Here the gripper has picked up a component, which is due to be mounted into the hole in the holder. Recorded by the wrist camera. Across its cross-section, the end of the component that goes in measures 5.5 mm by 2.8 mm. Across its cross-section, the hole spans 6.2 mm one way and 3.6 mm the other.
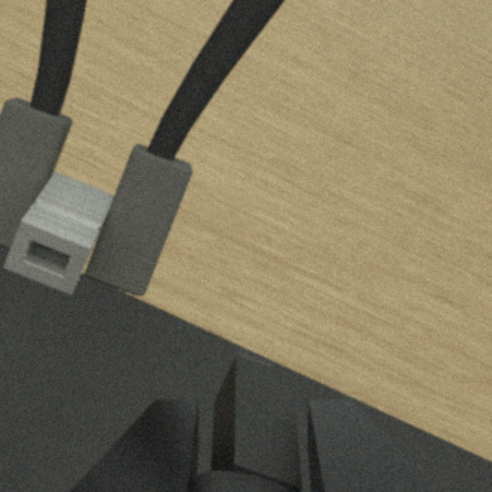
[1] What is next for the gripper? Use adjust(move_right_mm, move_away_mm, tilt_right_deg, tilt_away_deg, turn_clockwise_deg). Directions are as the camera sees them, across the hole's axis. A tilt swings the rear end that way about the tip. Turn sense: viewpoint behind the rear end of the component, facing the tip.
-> adjust(-33.4, -6.7, -1, 1, 1)
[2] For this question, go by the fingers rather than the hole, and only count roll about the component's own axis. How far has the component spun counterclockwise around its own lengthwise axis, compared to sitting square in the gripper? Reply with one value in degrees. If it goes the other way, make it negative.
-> -23
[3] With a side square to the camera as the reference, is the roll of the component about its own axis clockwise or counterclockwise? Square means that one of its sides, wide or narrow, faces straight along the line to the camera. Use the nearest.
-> Clockwise
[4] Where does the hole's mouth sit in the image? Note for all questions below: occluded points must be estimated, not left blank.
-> [46, 258]
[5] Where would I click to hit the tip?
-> [252, 365]
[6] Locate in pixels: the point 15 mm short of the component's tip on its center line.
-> [253, 425]
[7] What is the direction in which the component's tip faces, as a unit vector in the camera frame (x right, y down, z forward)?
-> [0.00, -0.31, 0.95]
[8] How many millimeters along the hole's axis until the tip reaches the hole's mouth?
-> 4 mm
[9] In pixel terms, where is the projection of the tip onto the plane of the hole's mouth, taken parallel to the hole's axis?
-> [253, 351]
